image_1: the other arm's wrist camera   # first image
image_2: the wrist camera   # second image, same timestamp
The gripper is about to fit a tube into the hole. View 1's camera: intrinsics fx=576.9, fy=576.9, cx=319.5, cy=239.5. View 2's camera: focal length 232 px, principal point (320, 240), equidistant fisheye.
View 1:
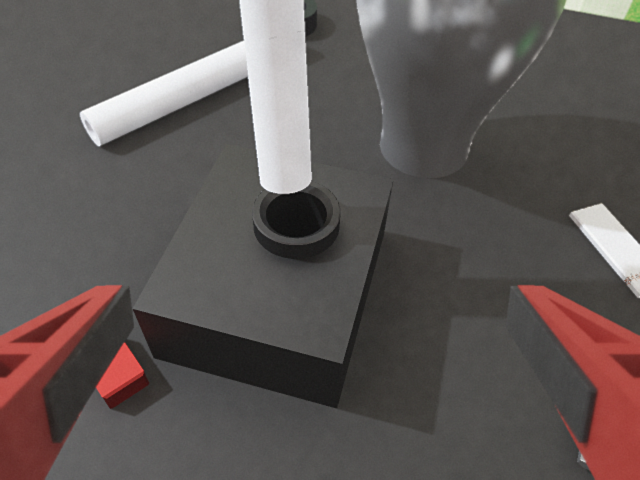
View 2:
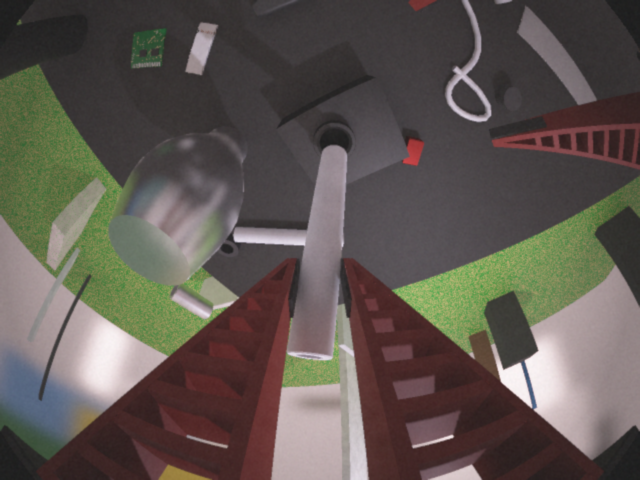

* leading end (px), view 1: (285, 179)
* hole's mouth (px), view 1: (296, 209)
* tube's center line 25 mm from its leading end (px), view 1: (280, 107)
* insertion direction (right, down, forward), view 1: [-0.02, 0.63, 0.78]
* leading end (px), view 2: (334, 155)
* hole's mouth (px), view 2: (334, 143)
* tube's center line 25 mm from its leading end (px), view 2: (331, 179)
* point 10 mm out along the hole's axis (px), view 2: (335, 148)
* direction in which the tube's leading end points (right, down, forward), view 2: [0.11, -0.81, 0.58]
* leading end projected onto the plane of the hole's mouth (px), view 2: (333, 150)
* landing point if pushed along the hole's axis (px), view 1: (286, 200)
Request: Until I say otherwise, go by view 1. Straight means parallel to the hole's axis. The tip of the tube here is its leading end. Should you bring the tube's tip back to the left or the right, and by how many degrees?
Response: The left, 2°
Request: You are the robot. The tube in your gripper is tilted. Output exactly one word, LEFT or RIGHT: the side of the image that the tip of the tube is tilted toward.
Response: RIGHT
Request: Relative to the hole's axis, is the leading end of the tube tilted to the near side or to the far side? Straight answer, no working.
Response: near side
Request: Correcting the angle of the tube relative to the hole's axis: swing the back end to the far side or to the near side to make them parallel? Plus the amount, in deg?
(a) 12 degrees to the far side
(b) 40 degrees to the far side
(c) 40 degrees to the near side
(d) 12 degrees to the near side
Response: d
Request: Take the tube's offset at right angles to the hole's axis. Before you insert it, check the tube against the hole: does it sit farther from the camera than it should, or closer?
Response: Farther
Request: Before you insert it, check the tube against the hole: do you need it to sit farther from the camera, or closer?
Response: Closer
